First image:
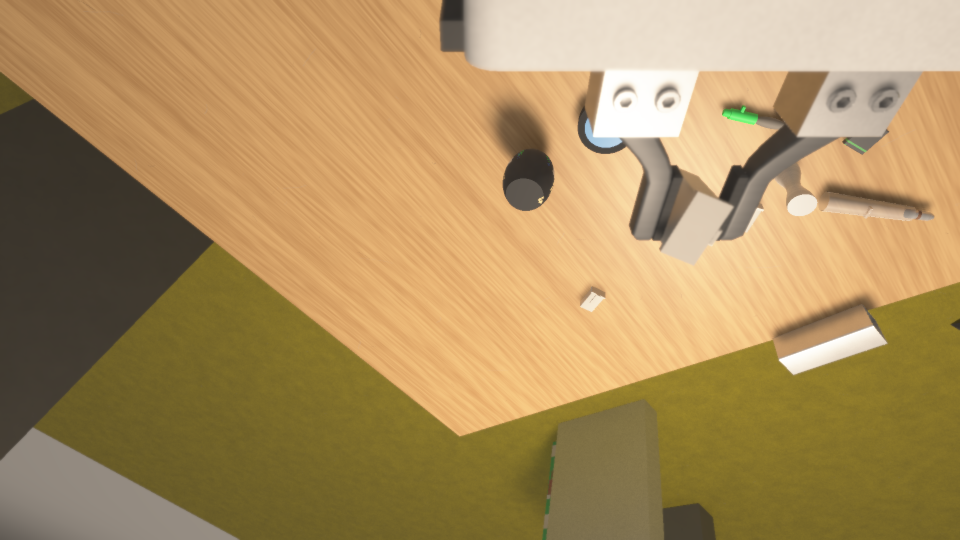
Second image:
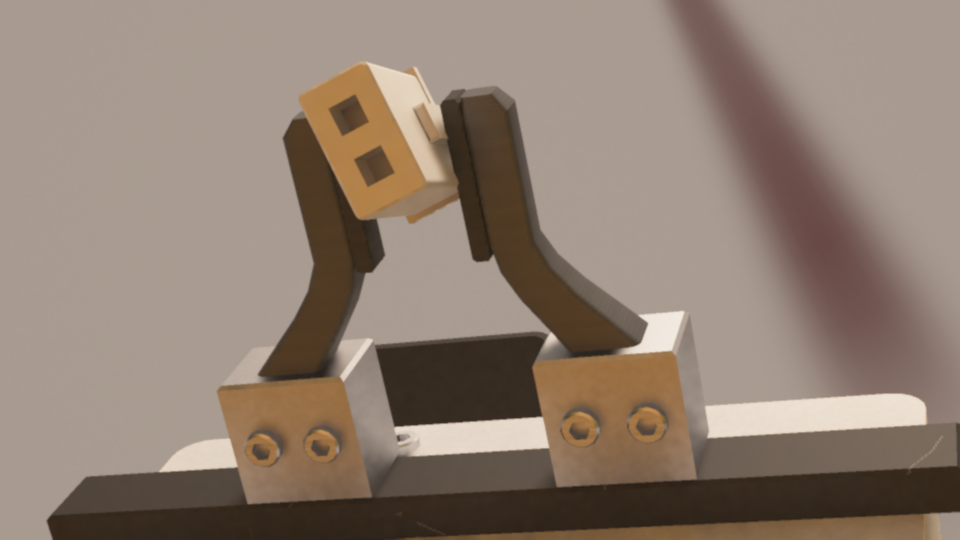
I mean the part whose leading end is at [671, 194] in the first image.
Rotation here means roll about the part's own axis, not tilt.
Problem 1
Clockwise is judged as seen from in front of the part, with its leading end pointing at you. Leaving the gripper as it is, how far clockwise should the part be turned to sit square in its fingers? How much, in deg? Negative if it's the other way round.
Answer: 21
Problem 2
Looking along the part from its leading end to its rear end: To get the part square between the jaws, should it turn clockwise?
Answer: yes
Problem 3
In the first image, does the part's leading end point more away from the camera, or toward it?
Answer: away
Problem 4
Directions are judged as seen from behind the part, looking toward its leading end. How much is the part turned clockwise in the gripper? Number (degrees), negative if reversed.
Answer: 21
